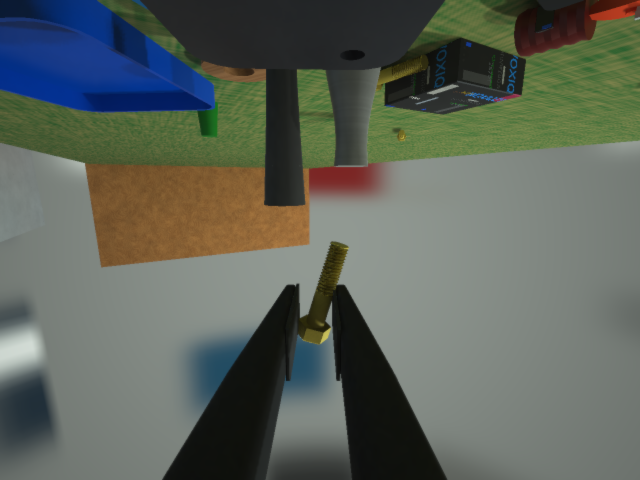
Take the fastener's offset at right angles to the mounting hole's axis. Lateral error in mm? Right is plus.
-3.4 mm
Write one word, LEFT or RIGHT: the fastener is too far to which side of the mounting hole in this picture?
LEFT
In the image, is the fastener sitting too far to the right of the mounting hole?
No
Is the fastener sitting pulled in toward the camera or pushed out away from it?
Pushed out away from the camera, 7.4 mm.
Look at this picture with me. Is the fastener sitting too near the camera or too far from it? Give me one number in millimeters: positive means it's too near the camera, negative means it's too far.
-7.4 mm
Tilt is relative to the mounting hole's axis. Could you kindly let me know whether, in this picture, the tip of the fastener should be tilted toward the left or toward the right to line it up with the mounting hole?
The tip should be tilted toward the left.
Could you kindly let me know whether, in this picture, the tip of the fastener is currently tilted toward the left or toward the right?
The tip is tilted toward the right.
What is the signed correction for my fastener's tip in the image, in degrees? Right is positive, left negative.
-17°
